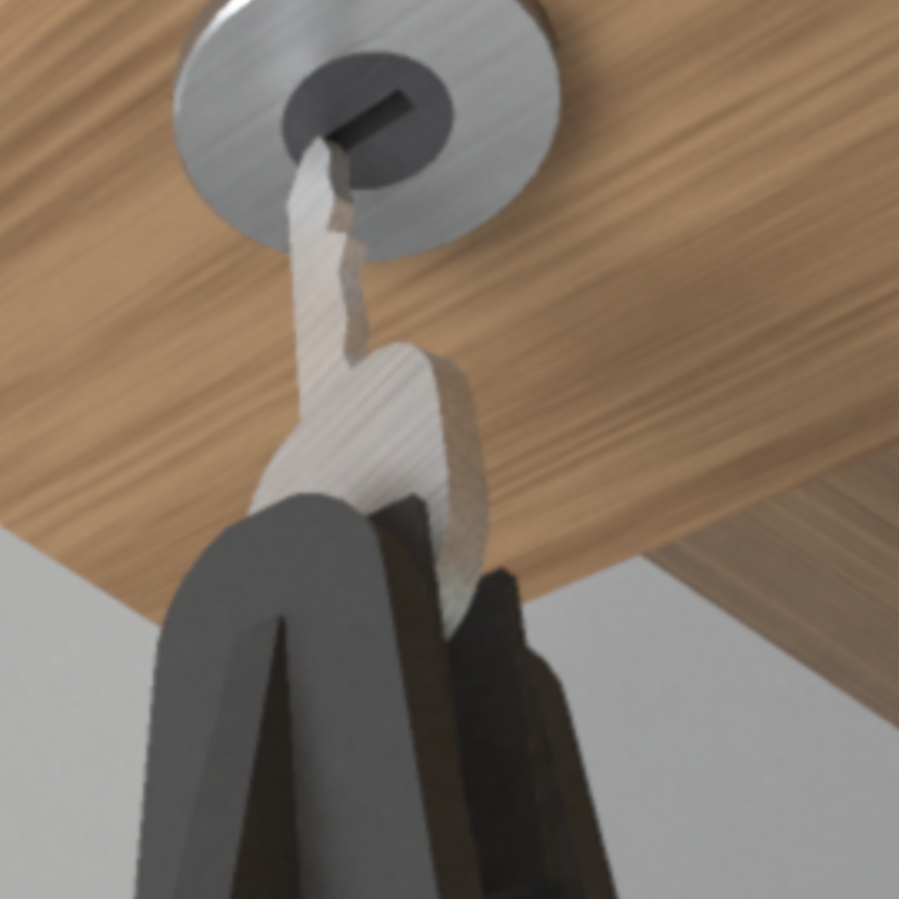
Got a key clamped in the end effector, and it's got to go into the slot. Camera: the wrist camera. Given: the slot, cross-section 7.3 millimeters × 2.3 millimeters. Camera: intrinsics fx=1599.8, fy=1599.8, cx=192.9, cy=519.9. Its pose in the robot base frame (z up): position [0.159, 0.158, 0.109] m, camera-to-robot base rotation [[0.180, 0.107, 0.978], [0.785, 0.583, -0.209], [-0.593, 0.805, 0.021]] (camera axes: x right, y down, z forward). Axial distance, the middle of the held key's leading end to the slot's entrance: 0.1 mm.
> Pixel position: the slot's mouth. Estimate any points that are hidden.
[367, 123]
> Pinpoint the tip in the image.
[321, 149]
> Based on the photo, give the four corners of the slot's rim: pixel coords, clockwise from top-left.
[318, 139], [399, 87], [416, 107], [336, 157]
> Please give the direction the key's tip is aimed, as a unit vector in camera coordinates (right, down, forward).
[0.00, -0.79, 0.61]
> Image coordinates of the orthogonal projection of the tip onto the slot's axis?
[367, 124]
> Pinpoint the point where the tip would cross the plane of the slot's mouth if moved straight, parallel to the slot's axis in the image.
[321, 148]
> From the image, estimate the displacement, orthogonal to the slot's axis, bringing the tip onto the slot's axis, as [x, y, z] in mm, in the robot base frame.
[-1.4, 2.1, -3.1]
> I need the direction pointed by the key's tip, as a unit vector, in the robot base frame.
[0.51, -0.59, -0.62]
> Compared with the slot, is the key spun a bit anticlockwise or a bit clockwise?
anticlockwise
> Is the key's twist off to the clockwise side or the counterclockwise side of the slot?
counterclockwise
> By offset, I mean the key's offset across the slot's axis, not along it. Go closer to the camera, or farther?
Closer.
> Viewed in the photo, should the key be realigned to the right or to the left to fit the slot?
Right
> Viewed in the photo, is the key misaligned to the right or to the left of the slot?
Left
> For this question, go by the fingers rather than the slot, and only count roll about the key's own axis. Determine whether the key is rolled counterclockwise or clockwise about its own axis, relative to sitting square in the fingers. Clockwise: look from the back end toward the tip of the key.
counterclockwise
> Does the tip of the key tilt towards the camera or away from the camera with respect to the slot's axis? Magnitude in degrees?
0°
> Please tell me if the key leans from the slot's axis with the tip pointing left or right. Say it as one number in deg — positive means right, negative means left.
0
